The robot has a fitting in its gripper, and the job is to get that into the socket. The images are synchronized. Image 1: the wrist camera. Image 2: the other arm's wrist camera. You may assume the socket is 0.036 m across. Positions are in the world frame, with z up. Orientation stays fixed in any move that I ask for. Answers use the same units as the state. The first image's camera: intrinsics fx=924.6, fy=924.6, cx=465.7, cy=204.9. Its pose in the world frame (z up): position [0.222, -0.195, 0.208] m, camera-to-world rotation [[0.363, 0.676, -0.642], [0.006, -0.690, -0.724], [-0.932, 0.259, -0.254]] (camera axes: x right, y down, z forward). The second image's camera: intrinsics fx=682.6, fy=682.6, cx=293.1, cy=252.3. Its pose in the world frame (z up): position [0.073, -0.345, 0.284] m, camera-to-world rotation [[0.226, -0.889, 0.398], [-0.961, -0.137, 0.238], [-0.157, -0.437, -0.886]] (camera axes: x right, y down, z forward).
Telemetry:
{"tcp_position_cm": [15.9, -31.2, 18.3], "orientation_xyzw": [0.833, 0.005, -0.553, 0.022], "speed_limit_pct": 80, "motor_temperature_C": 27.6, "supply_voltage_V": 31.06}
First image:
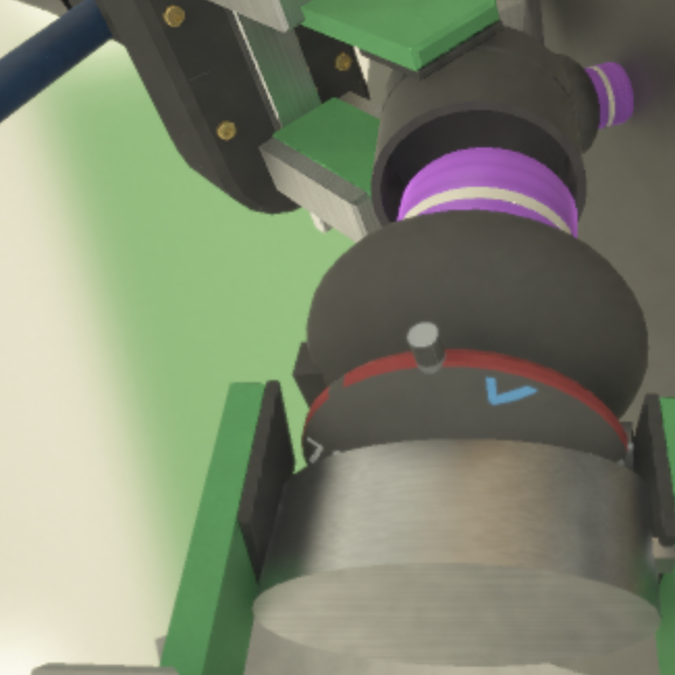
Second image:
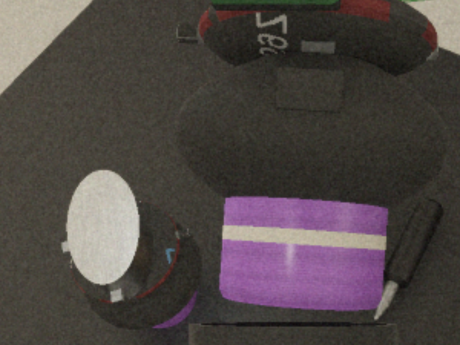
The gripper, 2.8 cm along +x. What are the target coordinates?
[18.7, -31.2, 18.3]
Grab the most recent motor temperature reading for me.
27.6 C
